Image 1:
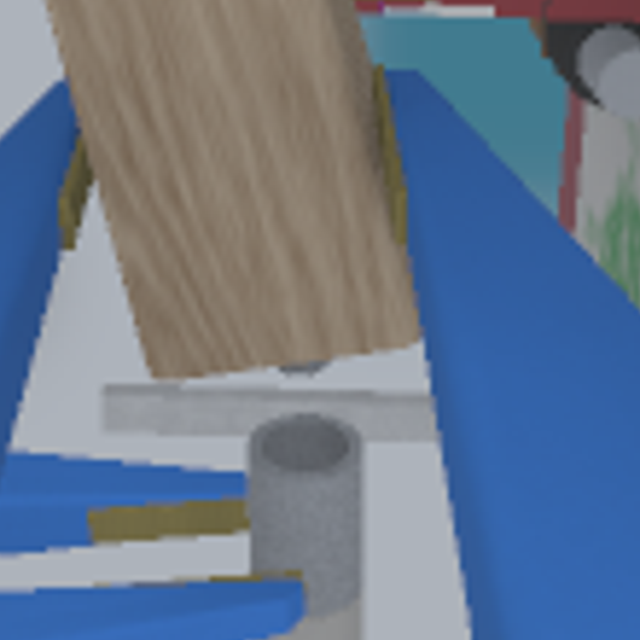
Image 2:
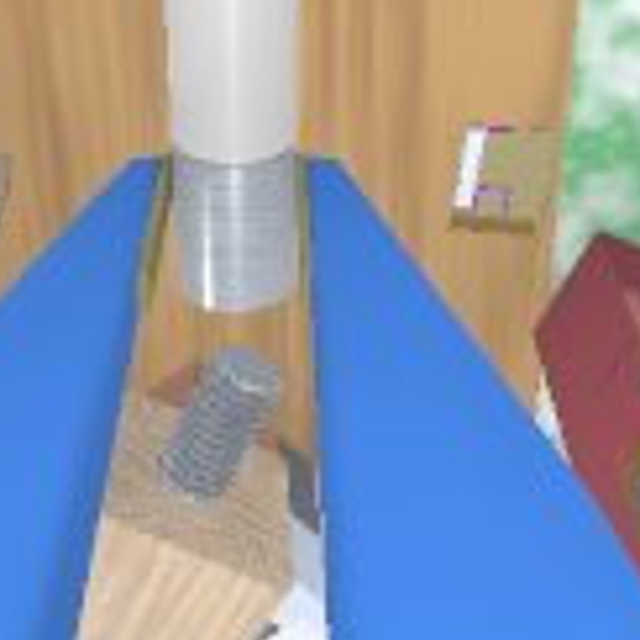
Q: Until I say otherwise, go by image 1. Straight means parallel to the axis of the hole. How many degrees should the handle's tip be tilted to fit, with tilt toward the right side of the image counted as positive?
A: -9°
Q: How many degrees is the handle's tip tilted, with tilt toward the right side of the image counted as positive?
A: 9°
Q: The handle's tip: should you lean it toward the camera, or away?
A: toward
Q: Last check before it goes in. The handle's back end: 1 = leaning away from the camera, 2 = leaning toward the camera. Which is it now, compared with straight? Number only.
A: 2
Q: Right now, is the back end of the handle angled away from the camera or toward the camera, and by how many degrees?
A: Toward the camera, 27 degrees
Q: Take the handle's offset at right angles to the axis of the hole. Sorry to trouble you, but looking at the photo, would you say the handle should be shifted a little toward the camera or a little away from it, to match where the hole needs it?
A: toward
